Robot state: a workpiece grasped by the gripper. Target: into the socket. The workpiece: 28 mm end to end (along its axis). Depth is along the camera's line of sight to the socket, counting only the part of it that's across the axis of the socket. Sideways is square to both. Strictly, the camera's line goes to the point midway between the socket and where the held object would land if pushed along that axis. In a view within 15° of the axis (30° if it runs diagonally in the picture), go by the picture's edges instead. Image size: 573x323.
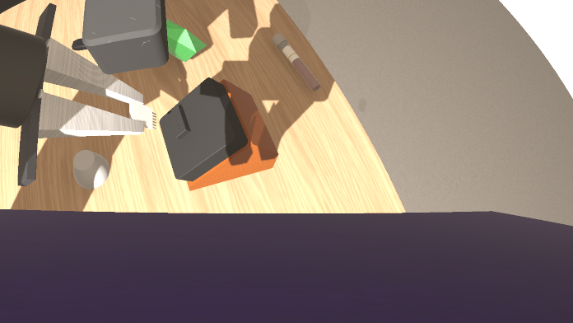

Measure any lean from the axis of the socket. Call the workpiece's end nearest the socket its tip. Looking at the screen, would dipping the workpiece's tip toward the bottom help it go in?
No
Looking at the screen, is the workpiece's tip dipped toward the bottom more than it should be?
Yes
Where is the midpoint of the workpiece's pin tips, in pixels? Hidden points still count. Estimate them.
(156, 121)
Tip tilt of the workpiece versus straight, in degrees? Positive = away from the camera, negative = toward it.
+6°
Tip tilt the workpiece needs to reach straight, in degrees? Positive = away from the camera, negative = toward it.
-6°
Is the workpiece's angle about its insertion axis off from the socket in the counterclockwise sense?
No.
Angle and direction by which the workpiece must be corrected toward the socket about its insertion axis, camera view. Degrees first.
16° counterclockwise
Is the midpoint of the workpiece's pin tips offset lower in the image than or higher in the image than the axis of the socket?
lower
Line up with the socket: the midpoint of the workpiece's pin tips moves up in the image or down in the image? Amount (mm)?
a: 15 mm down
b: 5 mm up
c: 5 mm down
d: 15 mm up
b
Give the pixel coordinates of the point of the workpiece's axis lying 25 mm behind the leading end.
(133, 111)
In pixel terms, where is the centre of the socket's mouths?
(176, 121)
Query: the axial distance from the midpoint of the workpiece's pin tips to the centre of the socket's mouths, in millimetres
22 mm
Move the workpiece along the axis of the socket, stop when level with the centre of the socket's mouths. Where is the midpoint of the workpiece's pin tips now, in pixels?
(175, 127)
